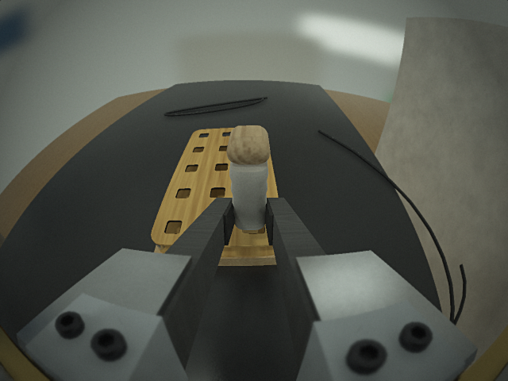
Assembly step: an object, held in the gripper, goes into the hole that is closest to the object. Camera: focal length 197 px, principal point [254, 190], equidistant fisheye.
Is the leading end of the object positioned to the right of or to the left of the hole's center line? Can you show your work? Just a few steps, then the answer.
Tip at [250, 227], hole at [255, 226]
Gap along the axis ≈ 6.0 mm
Pushed straight in, it lands at [250, 232]
Its miss has a component of 5.4 px left
Scale that way ≈ 1.4 px/mm
Offset = 5.4 / 1.4 = 3.9 mm
So: Left
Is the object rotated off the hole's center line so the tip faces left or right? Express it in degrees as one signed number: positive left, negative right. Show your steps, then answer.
Tip at [250, 227]
50 mm back along its center line: [249, 167]
If it were straight, that would be at [249, 167]
The difference has a component of 0.0 px right
At about 1.97 px/mm, that's 0.0 / 1.97 = 0.0 mm
Its top leans asin(0.0 / 50) = 0° that way
So: 0
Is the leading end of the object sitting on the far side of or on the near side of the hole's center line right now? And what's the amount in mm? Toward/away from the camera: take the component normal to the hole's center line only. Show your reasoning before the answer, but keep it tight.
Tip at [250, 227], hole at [255, 226]
Gap along the axis ≈ 6.0 mm
Pushed straight in, it lands at [250, 232]
Its miss has a component of 5.5 px to the near side
Scale that way ≈ 1.12 px/mm
Offset = 5.5 / 1.12 = 4.9 mm
So: 4.9 mm to the near side
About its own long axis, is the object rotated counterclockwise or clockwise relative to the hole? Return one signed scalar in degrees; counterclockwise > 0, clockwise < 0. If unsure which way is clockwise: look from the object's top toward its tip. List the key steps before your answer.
Across its tip, its midline runs from [242, 227] to [257, 227]
Matched to the hole, that would run from [242, 227] to [257, 226]
So it's rolled about 2° clockwise
So: -2
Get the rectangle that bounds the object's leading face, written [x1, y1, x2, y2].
[242, 221, 258, 233]
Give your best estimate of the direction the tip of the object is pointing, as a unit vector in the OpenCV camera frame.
[0.00, 0.74, 0.68]
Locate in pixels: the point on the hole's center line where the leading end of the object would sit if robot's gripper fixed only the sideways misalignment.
[255, 221]
